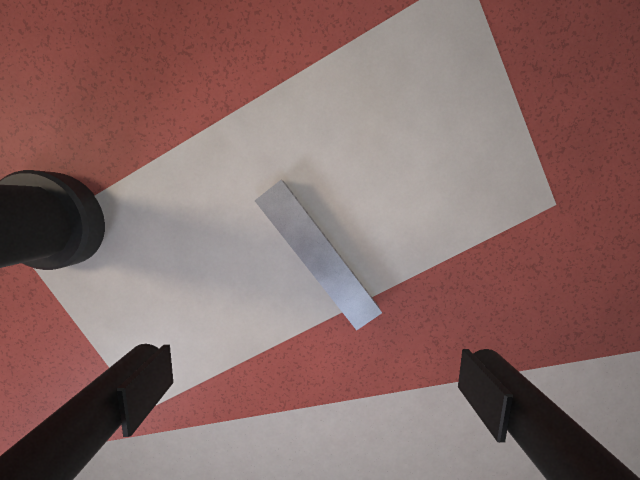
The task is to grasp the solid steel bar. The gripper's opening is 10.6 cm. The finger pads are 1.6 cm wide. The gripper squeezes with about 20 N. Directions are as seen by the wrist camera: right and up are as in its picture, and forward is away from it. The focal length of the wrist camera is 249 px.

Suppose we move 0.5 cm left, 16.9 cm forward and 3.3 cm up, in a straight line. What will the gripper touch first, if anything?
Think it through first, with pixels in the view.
Path of the gripper's tip: [315, 365] to [313, 253]
Height above the table: 15.6 cm to -1.5 cm
After 15.7 cm, a finger hits the table at [369, 250].
Answer: The table
